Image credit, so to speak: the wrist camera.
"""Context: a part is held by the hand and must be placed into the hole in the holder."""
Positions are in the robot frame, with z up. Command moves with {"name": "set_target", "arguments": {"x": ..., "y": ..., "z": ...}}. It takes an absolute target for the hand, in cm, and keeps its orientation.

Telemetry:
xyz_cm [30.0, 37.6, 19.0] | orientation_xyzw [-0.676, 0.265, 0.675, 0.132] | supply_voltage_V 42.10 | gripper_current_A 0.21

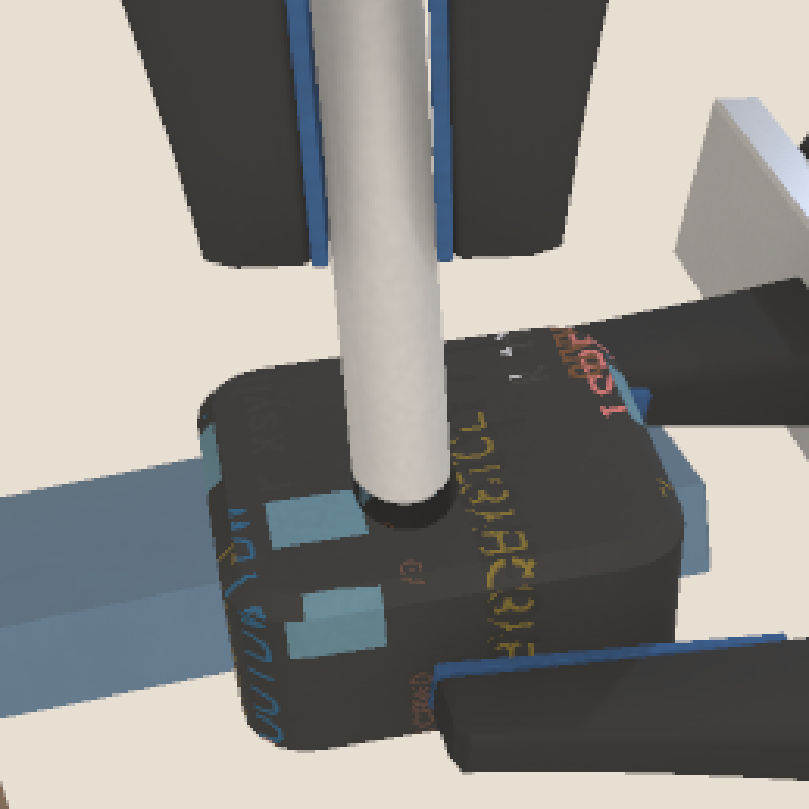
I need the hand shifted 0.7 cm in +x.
{"name": "set_target", "arguments": {"x": 30.7, "y": 37.6, "z": 19.0}}
